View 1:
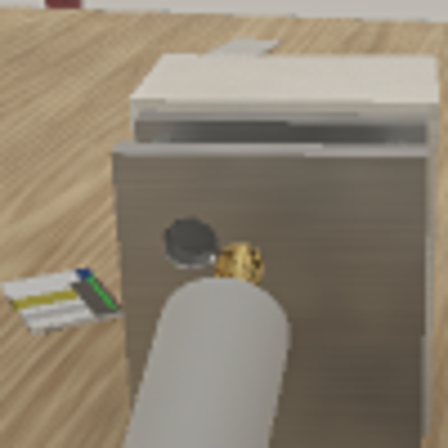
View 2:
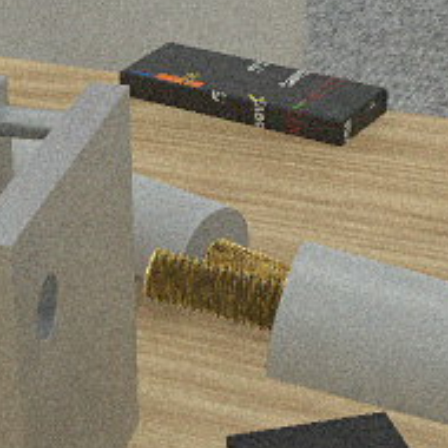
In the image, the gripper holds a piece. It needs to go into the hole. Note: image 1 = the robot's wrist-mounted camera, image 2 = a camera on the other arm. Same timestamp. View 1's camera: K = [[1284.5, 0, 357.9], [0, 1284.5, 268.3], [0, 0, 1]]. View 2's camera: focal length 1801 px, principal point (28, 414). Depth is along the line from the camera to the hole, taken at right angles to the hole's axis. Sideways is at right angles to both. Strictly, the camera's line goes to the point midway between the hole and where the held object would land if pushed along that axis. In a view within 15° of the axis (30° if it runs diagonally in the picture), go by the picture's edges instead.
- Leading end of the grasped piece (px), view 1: (241, 262)
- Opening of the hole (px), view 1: (190, 243)
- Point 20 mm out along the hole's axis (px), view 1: (170, 288)
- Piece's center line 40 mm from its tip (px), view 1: (205, 409)
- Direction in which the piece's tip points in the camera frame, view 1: [0.05, -0.53, 0.85]
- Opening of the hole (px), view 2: (48, 307)
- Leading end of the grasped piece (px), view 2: (150, 272)
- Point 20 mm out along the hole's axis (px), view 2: (182, 324)
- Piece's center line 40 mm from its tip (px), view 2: (418, 345)
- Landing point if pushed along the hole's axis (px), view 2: (71, 263)
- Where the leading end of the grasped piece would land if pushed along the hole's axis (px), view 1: (250, 236)
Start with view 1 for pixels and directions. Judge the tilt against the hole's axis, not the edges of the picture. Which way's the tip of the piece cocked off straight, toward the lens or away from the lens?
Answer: Toward
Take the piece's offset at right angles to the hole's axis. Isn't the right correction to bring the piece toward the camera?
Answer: No
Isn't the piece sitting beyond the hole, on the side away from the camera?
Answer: No
